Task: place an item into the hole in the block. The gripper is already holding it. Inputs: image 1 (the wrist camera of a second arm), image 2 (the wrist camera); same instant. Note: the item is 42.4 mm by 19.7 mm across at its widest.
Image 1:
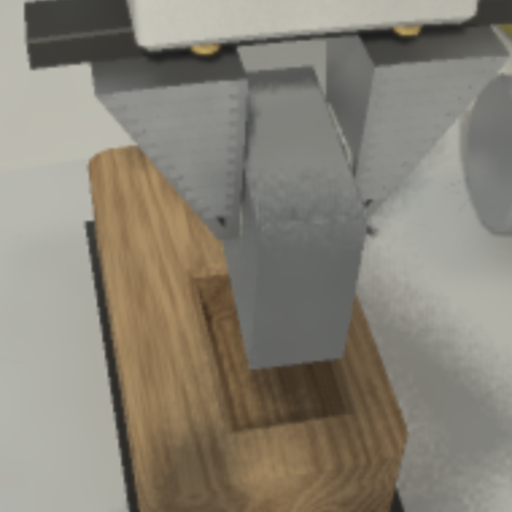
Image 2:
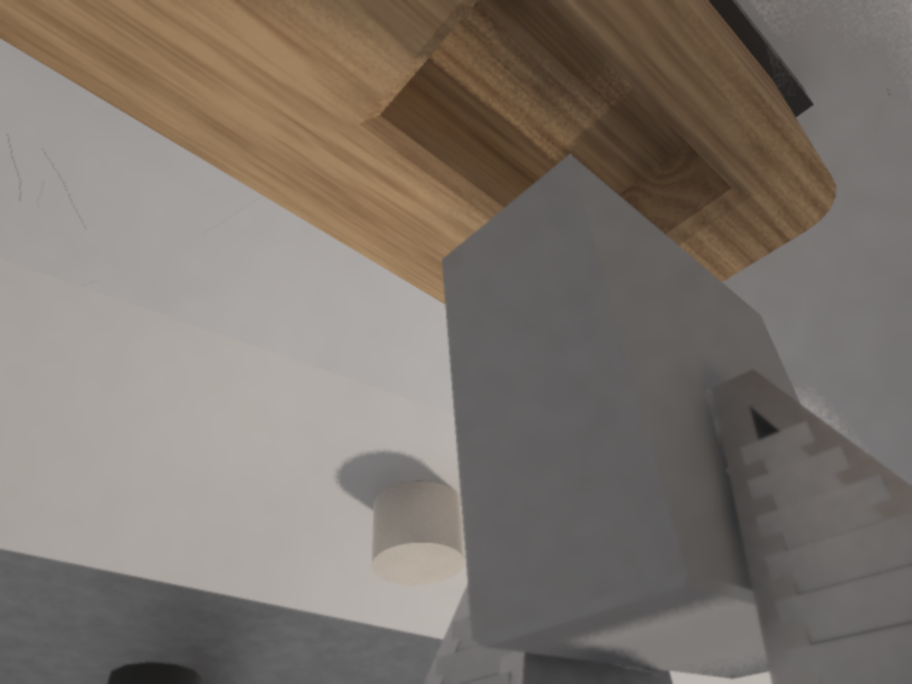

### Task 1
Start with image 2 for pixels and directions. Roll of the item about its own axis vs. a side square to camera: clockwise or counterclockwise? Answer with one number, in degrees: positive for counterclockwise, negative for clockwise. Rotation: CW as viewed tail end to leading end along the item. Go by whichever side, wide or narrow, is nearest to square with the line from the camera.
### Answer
+26

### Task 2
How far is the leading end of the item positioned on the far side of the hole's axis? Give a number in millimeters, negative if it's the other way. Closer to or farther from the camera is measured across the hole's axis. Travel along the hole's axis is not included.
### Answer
+4.7

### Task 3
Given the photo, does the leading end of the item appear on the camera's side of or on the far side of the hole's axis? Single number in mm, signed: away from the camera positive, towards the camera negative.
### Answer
+4.7

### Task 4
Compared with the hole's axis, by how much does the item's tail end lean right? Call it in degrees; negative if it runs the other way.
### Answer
+3

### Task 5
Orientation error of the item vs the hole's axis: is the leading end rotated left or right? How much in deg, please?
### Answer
3° left

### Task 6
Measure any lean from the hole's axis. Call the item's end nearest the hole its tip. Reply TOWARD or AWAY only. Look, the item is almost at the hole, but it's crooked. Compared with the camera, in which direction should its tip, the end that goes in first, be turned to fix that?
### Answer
AWAY

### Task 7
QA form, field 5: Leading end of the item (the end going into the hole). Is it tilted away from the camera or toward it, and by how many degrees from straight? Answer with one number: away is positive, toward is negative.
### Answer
-5°

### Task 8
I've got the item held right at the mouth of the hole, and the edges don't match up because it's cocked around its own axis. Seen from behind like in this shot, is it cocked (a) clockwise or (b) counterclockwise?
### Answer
a

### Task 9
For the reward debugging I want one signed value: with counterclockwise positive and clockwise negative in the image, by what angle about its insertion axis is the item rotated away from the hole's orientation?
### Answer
-2°
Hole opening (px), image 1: (267, 336)
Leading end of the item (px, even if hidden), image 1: (276, 286)
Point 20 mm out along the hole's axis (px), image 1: (270, 276)
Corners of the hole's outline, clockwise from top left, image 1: (194, 272), (296, 258), (348, 408), (232, 426)
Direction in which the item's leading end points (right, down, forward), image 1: [0.10, 0.65, 0.76]
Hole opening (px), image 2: (565, 161)
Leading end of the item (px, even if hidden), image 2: (613, 285)
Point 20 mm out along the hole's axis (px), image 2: (582, 252)
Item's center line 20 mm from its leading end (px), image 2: (651, 419)
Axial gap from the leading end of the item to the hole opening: 22.4 mm
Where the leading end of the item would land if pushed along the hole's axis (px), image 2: (590, 181)
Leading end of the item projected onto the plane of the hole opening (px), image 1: (272, 354)

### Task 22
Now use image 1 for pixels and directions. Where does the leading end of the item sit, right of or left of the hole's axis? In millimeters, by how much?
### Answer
1.5 mm right

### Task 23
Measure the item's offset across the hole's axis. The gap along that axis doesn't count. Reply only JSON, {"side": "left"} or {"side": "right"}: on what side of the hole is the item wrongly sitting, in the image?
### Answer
{"side": "right"}
